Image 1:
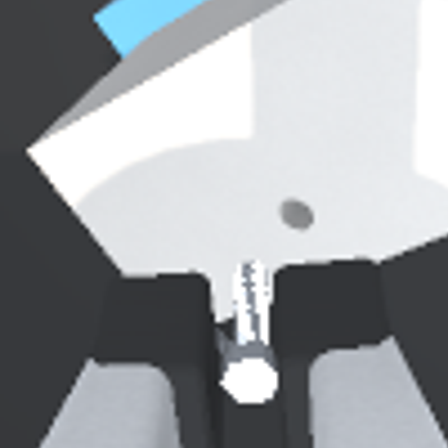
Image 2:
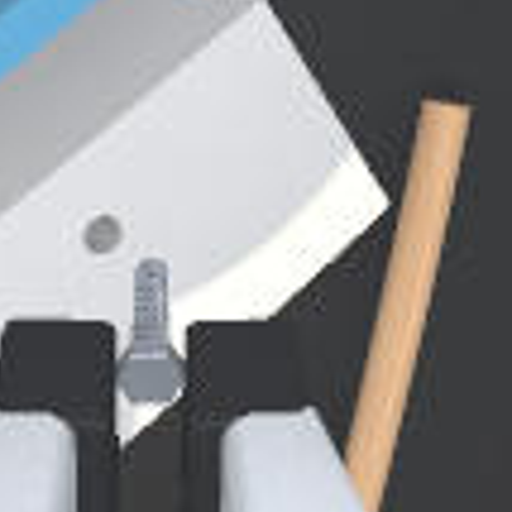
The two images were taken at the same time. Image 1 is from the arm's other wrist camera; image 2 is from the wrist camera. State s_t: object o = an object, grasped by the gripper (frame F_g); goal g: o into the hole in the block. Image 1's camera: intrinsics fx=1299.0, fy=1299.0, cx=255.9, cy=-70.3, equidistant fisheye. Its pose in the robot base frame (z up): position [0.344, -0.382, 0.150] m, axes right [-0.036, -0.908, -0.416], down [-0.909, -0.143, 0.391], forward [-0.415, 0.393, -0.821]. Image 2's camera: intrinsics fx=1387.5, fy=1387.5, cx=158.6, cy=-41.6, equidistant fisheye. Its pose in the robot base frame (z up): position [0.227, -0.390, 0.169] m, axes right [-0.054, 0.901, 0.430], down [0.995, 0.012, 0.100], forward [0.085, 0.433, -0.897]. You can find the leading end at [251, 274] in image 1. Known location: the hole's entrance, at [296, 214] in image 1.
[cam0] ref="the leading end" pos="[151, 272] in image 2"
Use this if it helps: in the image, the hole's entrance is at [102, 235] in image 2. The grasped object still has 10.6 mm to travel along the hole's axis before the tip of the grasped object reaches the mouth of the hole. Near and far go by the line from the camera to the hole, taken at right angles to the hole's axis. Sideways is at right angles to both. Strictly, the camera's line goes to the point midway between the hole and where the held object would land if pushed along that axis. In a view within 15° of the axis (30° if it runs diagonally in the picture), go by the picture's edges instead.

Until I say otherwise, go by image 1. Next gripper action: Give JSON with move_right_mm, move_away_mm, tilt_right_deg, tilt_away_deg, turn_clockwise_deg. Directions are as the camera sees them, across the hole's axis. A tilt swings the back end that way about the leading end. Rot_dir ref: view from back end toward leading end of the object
{"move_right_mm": 0.2, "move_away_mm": 0.3, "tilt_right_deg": -17, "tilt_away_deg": 21, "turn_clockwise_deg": 0}
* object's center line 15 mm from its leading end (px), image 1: [251, 361]
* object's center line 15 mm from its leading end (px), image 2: [150, 361]
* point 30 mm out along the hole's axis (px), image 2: [261, 344]
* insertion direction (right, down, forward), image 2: [-0.43, -0.10, 0.90]
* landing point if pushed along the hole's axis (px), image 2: [103, 238]
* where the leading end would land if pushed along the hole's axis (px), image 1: [296, 212]
